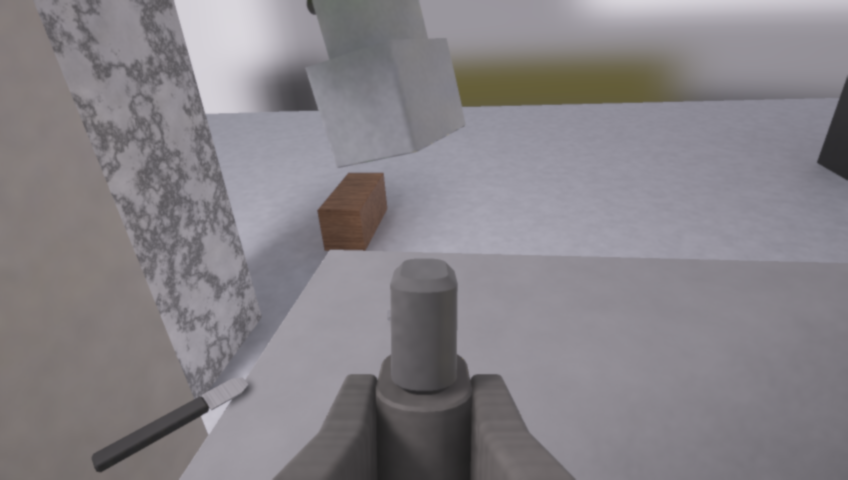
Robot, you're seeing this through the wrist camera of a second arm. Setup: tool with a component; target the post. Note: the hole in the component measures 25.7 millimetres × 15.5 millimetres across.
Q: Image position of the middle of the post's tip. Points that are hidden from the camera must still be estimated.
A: (424, 267)

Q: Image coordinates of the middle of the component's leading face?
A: (406, 145)

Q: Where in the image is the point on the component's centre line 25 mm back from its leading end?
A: (372, 16)

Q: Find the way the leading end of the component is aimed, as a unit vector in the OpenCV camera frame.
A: [0.25, 0.92, 0.30]

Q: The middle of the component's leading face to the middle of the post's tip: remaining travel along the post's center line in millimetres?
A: 26 mm

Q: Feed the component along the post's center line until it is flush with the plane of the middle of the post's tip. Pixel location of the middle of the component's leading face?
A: (406, 265)

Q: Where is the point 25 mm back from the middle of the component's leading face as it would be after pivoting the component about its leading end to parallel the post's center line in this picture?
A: (405, 16)

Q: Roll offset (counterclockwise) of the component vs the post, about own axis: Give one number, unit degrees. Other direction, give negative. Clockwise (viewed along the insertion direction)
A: -24

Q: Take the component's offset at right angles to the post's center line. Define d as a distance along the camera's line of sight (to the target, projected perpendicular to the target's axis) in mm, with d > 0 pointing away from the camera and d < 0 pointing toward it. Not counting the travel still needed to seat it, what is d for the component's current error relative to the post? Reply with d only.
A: 2

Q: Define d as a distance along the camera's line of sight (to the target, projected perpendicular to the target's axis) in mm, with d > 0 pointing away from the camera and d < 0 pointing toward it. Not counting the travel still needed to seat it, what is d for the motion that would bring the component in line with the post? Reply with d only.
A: -2

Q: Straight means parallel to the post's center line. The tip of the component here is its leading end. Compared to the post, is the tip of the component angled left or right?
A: Right.

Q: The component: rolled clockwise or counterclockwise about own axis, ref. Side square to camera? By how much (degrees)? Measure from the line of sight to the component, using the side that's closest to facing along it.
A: Clockwise, 27°

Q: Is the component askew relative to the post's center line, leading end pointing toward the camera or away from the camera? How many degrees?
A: Away, 8°
